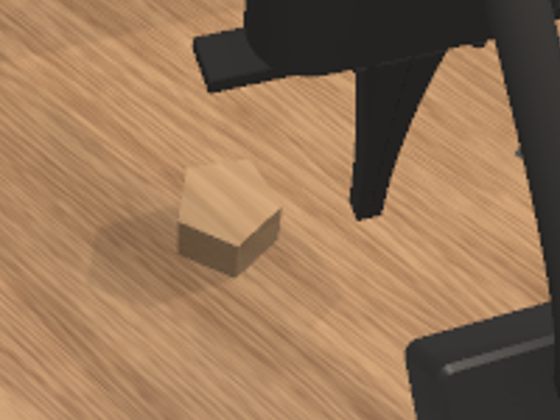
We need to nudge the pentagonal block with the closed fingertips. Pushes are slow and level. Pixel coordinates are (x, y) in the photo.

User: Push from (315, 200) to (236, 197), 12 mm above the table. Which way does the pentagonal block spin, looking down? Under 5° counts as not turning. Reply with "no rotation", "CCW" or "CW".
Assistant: CCW
